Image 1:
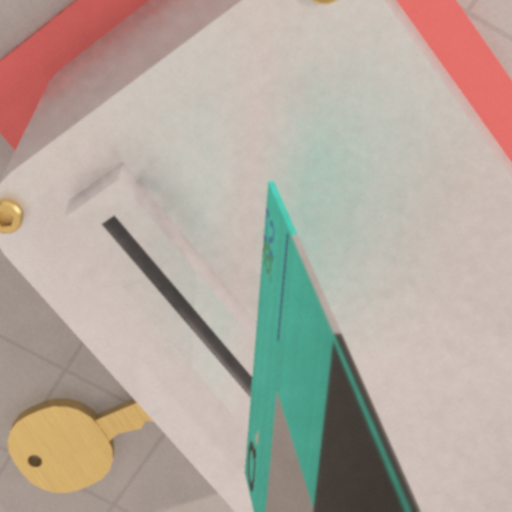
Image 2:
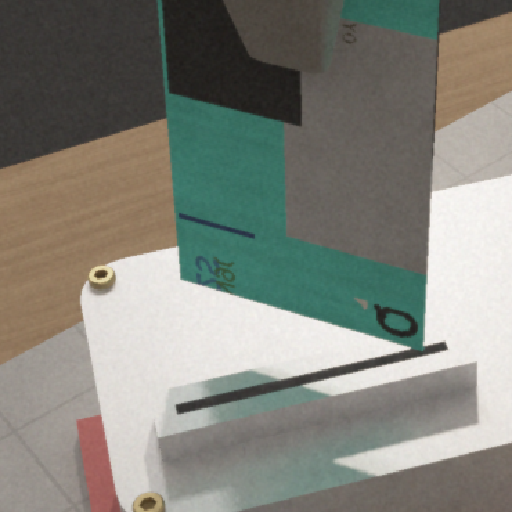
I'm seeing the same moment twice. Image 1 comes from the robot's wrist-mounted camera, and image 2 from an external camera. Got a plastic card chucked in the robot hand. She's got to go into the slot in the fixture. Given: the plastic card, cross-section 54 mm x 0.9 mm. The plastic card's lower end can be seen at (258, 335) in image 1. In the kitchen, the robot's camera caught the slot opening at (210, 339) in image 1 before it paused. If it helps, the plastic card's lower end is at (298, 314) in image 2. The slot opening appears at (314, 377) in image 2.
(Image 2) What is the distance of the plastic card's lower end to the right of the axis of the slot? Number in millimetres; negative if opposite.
-1.7
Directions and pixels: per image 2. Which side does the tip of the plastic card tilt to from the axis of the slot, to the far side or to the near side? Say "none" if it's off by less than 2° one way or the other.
near side
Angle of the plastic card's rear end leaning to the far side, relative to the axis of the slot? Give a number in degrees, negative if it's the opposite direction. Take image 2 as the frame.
7
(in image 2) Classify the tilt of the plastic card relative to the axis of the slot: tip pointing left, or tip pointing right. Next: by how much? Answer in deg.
4° left
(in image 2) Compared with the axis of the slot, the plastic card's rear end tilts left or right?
right
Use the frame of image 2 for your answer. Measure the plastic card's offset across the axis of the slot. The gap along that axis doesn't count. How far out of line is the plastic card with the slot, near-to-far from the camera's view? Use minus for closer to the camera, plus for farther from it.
+9.6 mm
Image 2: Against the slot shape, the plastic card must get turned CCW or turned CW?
CCW
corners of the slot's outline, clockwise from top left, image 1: (101, 224), (114, 215), (311, 446), (298, 454)
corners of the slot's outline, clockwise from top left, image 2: (174, 404), (445, 340), (449, 350), (177, 415)
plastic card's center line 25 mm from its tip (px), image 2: (296, 211)
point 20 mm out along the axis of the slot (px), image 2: (307, 307)
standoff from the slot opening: 8.5 mm
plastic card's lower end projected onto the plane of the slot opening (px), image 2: (301, 342)
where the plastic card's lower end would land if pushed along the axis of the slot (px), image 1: (256, 309)
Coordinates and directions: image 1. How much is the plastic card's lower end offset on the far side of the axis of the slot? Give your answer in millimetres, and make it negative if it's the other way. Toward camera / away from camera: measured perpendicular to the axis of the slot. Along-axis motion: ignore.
-5.9
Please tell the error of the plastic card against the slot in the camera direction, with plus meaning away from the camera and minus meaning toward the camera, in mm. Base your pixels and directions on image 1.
-5.9 mm
